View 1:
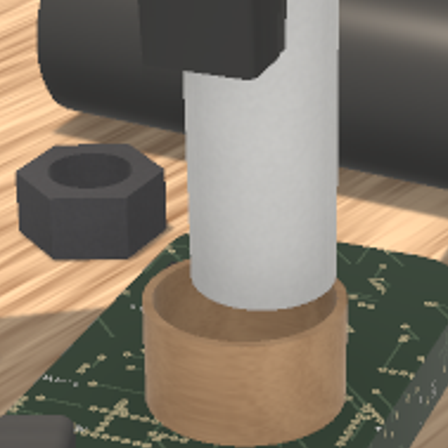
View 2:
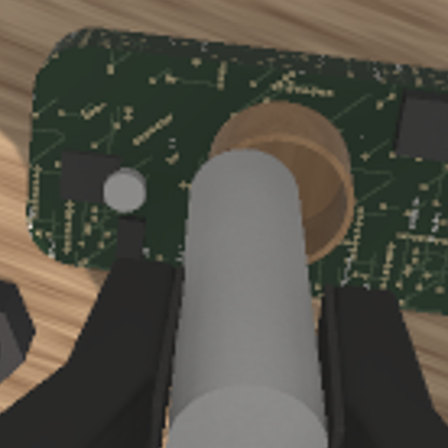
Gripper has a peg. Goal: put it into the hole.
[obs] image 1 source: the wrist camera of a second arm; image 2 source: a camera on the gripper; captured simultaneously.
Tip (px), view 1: [263, 273]
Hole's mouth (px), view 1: [244, 296]
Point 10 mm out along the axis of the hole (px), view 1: [244, 220]
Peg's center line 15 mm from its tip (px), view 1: [262, 160]
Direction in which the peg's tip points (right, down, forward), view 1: [0.00, 0.83, 0.56]
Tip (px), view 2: [244, 198]
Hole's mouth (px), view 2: [278, 202]
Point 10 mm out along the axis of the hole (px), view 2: [278, 233]
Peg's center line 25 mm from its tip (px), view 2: [245, 283]
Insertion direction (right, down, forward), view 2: [0.08, -0.32, 0.95]
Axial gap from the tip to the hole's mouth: 0.5 mm
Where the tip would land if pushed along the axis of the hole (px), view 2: [244, 197]
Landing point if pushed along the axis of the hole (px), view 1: [263, 277]
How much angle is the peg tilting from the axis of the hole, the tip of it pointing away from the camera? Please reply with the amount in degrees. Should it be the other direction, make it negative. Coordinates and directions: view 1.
2
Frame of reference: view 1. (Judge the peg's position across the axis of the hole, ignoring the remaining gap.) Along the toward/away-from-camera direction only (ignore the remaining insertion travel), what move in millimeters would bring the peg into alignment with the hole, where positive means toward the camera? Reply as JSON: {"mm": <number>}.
{"mm": 5.0}
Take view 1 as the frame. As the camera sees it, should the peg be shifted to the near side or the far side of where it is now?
the near side
